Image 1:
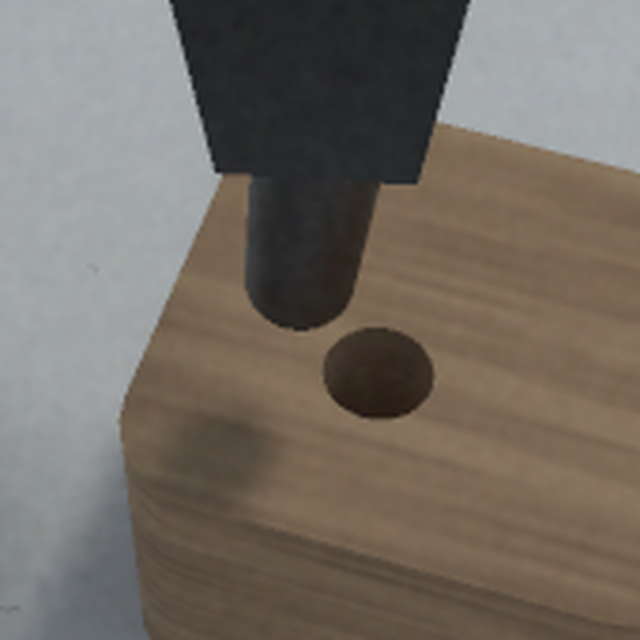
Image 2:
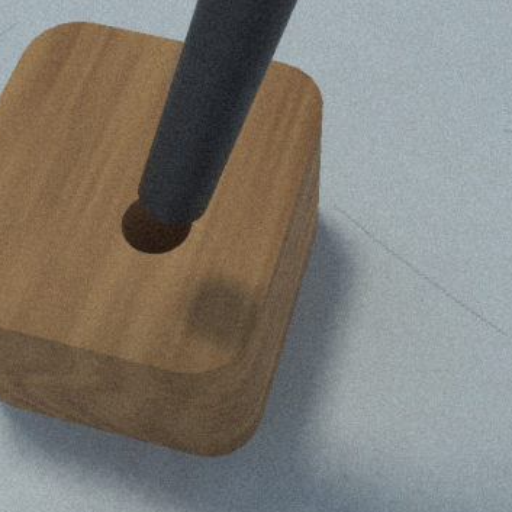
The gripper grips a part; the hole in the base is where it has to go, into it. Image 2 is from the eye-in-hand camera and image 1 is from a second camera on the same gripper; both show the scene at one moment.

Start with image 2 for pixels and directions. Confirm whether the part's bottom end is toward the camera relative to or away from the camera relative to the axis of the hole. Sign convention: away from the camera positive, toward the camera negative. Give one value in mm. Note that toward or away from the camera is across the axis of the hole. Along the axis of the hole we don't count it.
-7.6

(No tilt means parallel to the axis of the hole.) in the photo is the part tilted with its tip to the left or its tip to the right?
left

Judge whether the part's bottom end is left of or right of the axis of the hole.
right

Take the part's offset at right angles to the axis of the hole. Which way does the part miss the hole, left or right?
right
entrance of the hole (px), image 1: (378, 373)
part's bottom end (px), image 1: (299, 277)
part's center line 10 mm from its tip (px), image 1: (308, 223)
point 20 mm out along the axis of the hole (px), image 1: (398, 212)
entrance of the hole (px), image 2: (156, 223)
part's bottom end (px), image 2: (173, 194)
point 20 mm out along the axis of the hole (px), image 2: (135, 132)
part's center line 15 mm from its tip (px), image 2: (204, 112)
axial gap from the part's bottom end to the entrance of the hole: 17.8 mm
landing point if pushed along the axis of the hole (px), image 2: (188, 269)
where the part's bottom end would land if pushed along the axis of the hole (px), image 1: (292, 414)

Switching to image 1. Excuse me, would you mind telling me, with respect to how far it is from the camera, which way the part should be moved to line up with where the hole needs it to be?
Farther from the camera

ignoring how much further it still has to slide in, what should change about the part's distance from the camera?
make it farther
